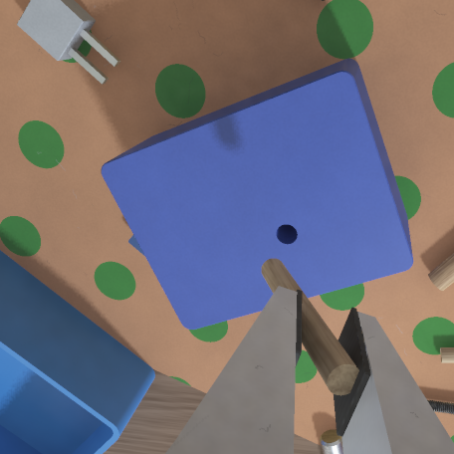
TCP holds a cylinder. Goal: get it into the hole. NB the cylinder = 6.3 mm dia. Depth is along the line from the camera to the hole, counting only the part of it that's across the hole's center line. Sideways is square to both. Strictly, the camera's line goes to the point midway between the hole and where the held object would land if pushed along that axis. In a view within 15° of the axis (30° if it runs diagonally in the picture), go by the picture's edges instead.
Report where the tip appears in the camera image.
(272,269)
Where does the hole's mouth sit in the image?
(286,234)
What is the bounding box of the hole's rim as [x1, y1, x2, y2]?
[276, 224, 297, 244]
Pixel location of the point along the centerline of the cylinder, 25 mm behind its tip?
(297,307)
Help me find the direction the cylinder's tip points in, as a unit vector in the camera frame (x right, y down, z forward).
[-0.27, -0.35, 0.90]
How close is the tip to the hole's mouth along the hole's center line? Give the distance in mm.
27 mm
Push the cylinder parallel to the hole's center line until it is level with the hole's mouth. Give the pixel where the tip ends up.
(287,231)
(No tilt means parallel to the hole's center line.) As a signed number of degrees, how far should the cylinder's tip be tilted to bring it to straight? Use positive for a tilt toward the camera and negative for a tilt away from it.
+13°
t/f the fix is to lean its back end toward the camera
false
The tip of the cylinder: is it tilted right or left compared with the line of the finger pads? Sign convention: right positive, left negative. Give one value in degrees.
-16
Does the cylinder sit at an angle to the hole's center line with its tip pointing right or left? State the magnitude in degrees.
20° left
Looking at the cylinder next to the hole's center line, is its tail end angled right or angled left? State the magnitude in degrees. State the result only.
20° right
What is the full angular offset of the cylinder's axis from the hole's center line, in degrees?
24
